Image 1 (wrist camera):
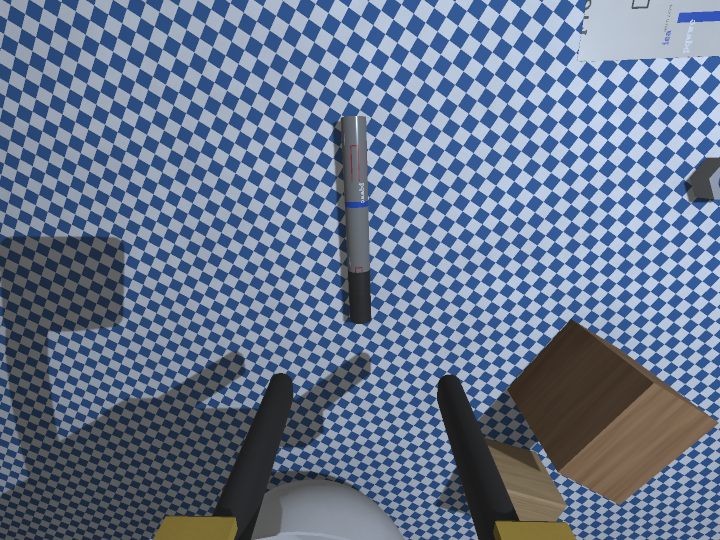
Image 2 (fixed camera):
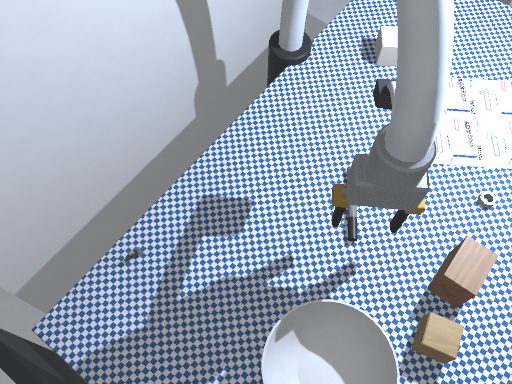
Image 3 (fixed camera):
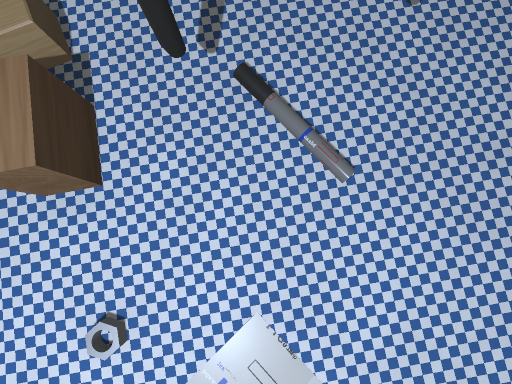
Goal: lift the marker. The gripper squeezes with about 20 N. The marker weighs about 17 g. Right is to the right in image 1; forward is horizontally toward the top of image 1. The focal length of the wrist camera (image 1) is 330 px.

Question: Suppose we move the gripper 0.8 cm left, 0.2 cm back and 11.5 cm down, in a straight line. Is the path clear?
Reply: No.

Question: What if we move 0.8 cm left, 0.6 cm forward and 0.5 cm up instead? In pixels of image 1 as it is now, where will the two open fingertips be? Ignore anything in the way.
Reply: [274, 384] and [423, 385]

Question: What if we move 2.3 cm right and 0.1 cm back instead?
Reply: [334, 390] and [478, 391]

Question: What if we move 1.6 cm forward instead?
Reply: [292, 363] and [440, 364]

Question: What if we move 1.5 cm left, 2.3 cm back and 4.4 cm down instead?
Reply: [286, 374] and [399, 375]
